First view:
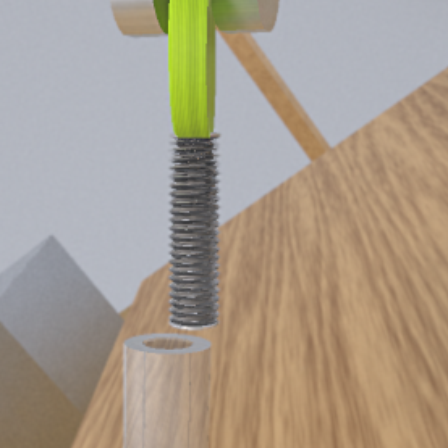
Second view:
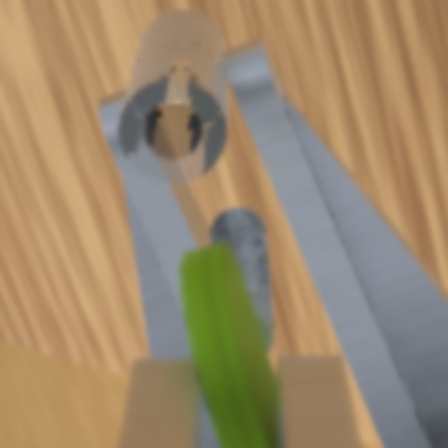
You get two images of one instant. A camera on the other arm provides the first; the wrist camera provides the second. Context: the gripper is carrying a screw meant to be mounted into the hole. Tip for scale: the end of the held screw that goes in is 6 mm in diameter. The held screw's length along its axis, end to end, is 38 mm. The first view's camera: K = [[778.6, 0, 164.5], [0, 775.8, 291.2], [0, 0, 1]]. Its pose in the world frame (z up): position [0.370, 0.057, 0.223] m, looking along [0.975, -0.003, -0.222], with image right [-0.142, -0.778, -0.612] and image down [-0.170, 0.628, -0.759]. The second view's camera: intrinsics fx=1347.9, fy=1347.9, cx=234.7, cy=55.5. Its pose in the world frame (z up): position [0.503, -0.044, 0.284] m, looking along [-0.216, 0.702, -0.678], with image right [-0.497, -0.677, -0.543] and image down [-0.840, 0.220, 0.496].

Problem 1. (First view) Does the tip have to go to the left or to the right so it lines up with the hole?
left

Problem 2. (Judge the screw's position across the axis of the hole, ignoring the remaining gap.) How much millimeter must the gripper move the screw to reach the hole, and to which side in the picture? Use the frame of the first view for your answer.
3.2 mm to the left

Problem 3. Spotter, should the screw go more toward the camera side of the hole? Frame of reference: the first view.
No

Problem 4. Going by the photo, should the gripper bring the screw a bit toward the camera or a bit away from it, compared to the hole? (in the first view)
A bit away from the camera, 11.0 mm.

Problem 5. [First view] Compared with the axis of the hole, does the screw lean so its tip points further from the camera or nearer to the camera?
further

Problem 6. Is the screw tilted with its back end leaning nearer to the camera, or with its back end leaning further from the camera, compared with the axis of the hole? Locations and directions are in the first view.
nearer

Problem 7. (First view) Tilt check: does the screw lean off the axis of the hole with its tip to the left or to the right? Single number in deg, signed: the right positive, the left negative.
1

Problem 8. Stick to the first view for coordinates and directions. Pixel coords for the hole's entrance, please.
(167, 343)

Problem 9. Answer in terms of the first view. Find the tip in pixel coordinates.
(193, 324)

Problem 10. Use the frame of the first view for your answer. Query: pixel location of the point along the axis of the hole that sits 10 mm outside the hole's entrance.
(168, 268)

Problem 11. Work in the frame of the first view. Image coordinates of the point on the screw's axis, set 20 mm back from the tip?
(194, 150)

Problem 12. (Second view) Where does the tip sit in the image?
(238, 231)

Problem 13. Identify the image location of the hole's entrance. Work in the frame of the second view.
(172, 131)

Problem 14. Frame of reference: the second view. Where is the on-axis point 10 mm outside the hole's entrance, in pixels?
(168, 162)

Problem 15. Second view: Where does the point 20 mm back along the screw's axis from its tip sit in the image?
(240, 327)

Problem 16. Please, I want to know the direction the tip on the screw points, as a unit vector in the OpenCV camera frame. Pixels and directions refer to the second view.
[-0.01, -0.30, 0.95]

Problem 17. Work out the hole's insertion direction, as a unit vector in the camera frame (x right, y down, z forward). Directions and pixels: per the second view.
[-0.01, -0.25, 0.97]

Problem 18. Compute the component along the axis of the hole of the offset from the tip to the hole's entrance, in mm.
5.0

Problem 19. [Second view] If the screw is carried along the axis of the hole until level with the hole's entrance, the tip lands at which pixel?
(237, 214)

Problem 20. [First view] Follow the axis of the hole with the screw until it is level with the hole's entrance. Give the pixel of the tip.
(192, 365)

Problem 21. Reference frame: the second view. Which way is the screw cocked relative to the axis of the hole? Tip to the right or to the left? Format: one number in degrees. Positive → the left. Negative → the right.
0

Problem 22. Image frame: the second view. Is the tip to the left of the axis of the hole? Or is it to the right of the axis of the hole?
right

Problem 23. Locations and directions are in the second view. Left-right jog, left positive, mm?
7.3 mm
